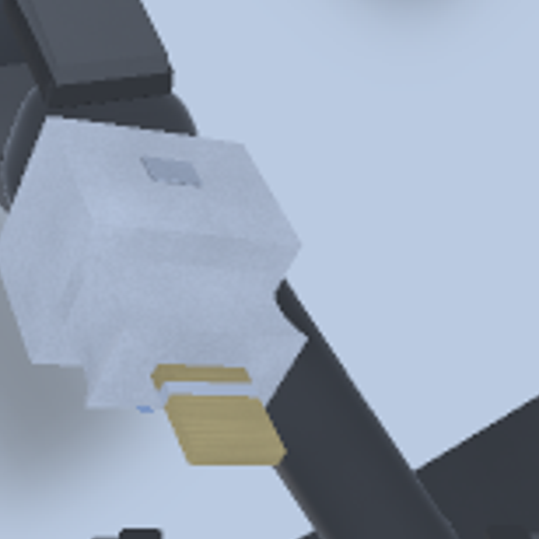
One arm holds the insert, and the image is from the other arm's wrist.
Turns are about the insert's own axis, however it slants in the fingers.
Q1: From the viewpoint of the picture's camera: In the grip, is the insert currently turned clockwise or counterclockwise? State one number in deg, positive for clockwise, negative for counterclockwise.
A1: +17.5
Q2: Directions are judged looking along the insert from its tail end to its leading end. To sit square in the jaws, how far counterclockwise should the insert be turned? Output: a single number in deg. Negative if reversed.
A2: -17.5
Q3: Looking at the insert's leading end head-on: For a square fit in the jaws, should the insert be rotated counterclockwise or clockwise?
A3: counterclockwise
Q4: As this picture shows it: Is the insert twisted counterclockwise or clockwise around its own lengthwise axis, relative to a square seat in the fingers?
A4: clockwise
